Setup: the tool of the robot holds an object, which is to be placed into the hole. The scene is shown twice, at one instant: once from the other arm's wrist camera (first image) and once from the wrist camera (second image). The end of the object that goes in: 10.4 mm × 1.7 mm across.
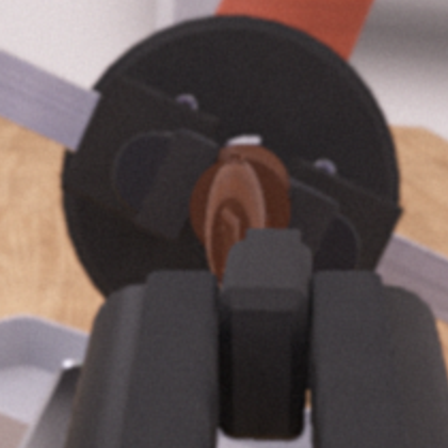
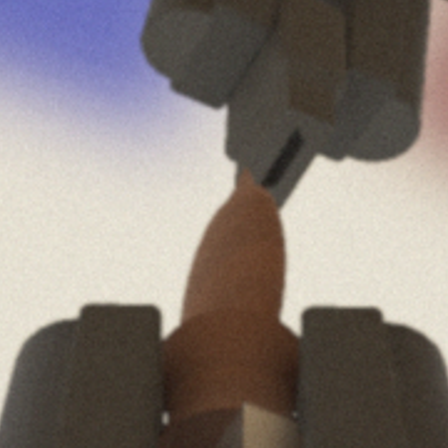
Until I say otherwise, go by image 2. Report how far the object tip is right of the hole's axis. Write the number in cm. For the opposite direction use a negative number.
-0.6
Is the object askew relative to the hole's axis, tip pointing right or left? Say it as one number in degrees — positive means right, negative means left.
-1.5
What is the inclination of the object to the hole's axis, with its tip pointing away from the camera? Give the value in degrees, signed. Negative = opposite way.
7.3
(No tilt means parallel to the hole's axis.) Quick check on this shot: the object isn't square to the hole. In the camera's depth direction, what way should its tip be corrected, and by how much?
Toward the camera, 7.3°
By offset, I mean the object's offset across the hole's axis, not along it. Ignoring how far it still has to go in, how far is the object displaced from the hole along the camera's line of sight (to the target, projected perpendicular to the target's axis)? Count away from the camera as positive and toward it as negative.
-3 mm
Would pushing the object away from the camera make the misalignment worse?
No
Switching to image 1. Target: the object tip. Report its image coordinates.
(229, 255)
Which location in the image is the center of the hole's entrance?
(273, 287)
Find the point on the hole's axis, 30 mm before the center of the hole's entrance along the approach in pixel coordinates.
(283, 208)
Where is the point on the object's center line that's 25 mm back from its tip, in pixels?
(238, 216)
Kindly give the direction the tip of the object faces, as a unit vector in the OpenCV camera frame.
[-0.03, 0.29, -0.96]
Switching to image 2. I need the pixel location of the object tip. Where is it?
(232, 203)
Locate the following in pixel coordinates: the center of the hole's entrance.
(283, 161)
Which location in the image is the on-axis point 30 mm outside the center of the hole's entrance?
(280, 343)
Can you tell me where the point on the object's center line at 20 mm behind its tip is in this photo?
(231, 311)
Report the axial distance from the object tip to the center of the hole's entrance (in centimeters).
1.1
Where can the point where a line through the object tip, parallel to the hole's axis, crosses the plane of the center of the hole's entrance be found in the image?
(235, 143)
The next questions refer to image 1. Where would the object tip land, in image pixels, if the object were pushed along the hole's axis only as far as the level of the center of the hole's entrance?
(222, 286)
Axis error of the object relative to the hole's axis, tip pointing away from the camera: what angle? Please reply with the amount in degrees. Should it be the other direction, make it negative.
-7.4
